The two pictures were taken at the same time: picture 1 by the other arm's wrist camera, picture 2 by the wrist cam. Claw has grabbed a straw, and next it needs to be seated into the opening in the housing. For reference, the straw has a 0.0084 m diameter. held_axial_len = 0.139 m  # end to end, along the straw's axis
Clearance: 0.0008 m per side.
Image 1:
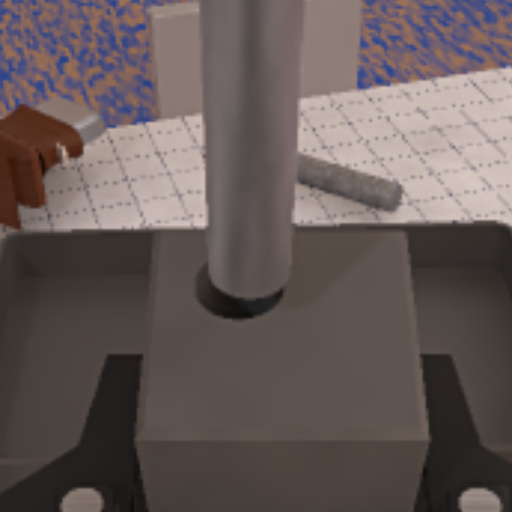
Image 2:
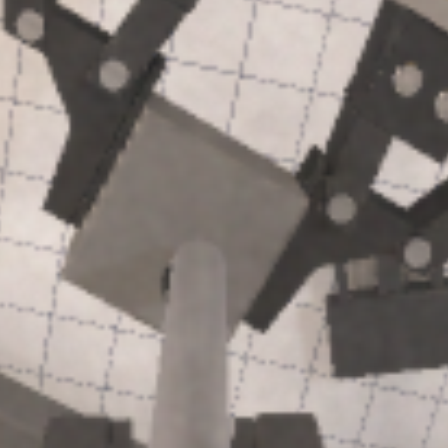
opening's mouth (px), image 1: x=239, y=285
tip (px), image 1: x=249, y=269
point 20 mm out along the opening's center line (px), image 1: x=234, y=135
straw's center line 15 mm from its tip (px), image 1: x=250, y=146
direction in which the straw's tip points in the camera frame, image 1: [-0.02, 0.60, 0.80]
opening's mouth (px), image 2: x=191, y=285
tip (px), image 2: x=198, y=267
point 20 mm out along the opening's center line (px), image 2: x=194, y=314
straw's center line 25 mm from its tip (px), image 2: x=196, y=307
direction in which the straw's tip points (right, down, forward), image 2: [0.04, -0.40, 0.91]
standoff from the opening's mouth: 7 mm
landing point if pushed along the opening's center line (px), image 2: x=197, y=259
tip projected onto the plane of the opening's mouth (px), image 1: x=250, y=313
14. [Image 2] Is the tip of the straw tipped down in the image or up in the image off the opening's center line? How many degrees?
up, 1.2°
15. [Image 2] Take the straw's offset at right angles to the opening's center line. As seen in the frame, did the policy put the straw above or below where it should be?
Above
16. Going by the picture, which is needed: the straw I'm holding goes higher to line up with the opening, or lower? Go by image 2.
lower
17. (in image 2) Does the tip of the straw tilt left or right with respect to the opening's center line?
right
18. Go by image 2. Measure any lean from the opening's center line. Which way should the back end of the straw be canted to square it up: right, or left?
It should be canted right.
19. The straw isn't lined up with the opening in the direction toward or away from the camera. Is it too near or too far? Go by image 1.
Too near
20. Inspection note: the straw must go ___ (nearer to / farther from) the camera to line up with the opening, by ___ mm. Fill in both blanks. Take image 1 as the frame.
Farther from, 4 mm
